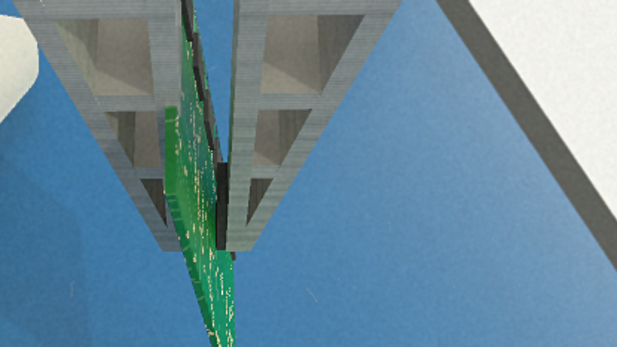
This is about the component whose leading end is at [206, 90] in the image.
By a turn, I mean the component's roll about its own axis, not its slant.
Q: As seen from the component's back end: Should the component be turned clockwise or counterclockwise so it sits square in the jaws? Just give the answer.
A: clockwise
